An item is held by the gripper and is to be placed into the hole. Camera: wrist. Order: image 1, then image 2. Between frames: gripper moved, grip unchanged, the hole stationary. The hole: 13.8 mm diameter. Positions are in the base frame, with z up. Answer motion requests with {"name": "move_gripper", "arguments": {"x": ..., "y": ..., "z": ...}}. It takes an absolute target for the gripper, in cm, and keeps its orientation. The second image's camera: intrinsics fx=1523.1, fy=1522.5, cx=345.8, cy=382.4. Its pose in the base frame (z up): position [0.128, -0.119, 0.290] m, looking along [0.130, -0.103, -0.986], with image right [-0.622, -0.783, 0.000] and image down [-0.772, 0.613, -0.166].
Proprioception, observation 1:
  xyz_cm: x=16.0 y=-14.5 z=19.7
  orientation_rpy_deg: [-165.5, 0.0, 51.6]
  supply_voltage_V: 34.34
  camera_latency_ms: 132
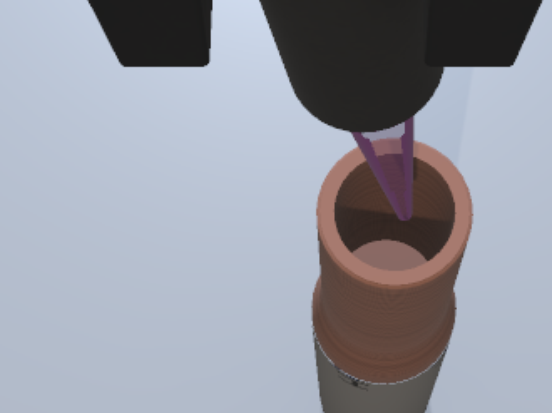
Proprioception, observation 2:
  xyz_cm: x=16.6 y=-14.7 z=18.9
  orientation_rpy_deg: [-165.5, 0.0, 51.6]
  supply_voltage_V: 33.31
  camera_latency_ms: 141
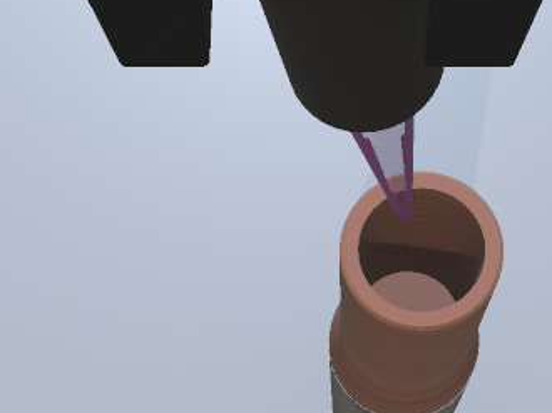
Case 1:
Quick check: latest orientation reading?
[-165.5, 0.0, 51.6]

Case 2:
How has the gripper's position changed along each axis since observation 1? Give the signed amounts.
x=0.6 y=-0.2 z=-0.8

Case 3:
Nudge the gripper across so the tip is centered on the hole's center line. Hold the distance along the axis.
{"name": "move_gripper", "arguments": {"x": 16.2, "y": -14.6, "z": 18.9}}
